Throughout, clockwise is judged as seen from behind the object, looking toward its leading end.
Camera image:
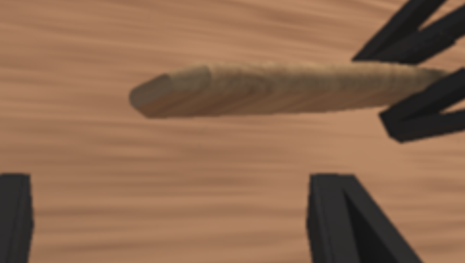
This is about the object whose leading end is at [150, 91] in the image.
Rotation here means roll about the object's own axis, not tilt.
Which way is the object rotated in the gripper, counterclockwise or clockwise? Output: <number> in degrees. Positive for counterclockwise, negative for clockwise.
+15
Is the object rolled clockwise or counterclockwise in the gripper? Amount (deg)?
Counterclockwise, 15°
